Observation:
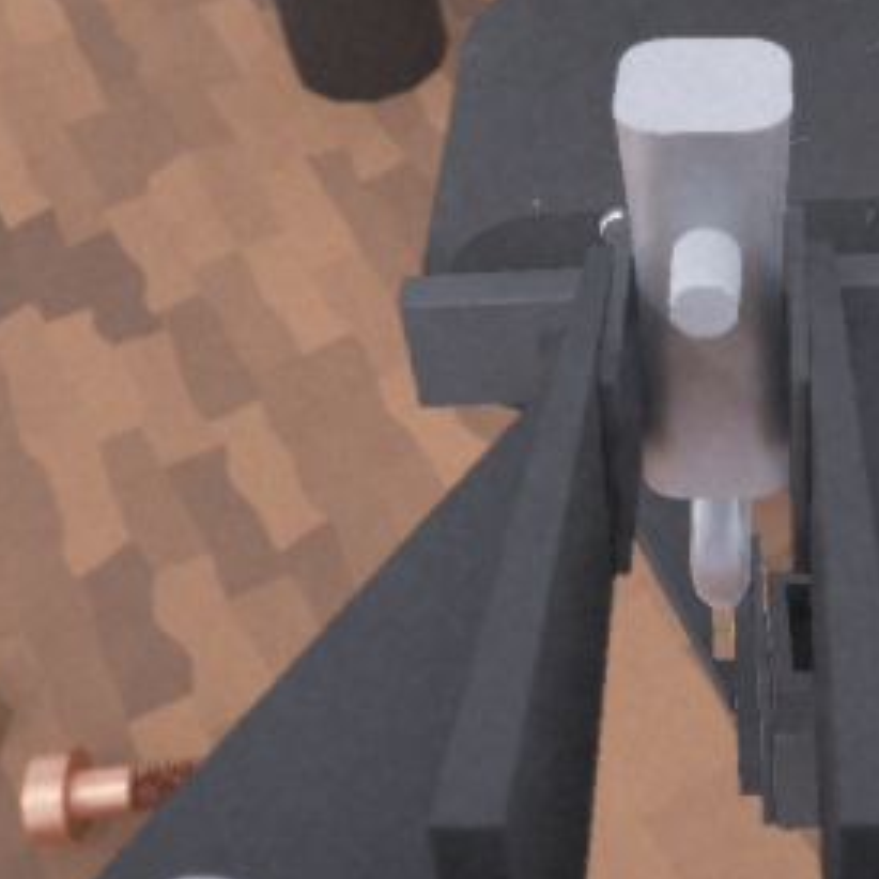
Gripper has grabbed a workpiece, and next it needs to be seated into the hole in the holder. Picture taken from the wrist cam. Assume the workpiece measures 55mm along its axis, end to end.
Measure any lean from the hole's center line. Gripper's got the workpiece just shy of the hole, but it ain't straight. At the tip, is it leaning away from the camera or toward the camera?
Toward
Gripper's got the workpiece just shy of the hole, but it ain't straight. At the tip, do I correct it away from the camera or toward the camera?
Away
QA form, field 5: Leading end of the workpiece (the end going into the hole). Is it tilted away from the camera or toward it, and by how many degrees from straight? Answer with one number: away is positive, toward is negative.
-3°
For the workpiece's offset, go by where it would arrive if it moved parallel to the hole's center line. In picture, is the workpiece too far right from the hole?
No
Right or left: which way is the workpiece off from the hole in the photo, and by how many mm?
Left, 7.0 mm
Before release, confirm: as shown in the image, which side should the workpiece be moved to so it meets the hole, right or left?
Right
